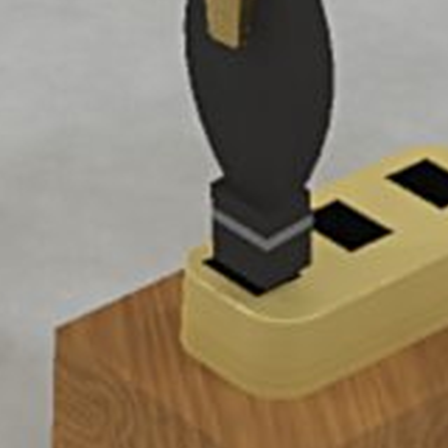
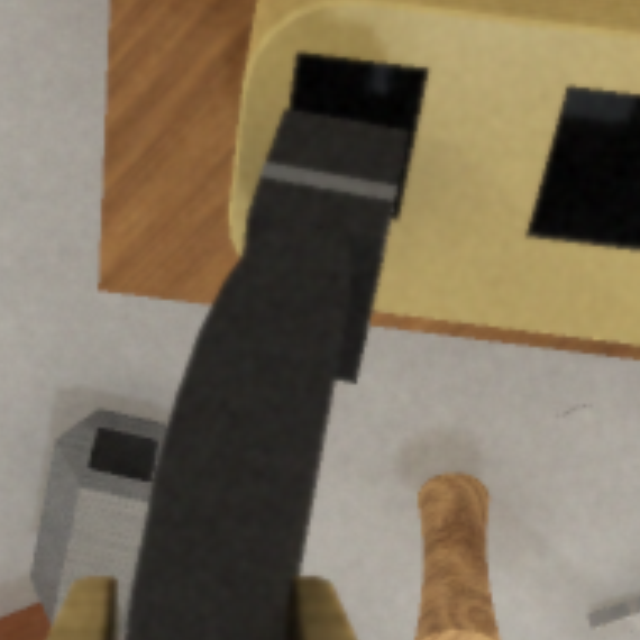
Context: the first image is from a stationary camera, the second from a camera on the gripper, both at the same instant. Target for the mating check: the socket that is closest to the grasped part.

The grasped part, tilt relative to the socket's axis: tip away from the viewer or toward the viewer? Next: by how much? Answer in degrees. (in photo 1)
Away, 5°
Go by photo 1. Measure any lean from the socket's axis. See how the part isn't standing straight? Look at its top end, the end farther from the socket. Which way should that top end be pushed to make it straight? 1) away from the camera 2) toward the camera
1
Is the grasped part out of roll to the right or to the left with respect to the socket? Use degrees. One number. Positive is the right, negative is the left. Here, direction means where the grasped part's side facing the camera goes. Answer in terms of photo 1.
0
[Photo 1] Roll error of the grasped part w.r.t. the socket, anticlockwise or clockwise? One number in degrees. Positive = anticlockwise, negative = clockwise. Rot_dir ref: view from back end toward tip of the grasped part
0
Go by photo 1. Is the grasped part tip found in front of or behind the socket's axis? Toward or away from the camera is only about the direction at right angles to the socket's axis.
In front
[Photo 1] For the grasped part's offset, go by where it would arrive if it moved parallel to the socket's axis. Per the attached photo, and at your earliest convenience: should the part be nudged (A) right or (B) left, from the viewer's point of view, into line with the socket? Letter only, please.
B
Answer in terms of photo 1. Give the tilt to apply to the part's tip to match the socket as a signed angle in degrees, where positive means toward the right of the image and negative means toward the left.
-4°
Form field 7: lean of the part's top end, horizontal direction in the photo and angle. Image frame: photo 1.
Left, 4°
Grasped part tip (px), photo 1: (261, 262)
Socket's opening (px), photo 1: (251, 268)
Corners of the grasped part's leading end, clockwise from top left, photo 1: (215, 258), (256, 234), (309, 266), (267, 291)
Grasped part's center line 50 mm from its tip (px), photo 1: (258, 82)
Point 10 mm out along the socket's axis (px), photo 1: (254, 232)
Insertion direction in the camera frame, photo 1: [0.08, 0.81, 0.58]
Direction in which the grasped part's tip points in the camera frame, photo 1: [0.17, 0.76, 0.63]
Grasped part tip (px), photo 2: (335, 189)
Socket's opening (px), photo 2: (349, 139)
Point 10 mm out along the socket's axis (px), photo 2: (346, 186)
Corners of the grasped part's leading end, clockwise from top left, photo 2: (287, 109), (405, 130), (379, 264), (270, 244)
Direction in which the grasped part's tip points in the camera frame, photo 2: [0.21, -0.68, 0.70]
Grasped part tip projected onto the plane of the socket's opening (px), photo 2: (336, 169)
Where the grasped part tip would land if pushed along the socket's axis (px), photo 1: (260, 277)
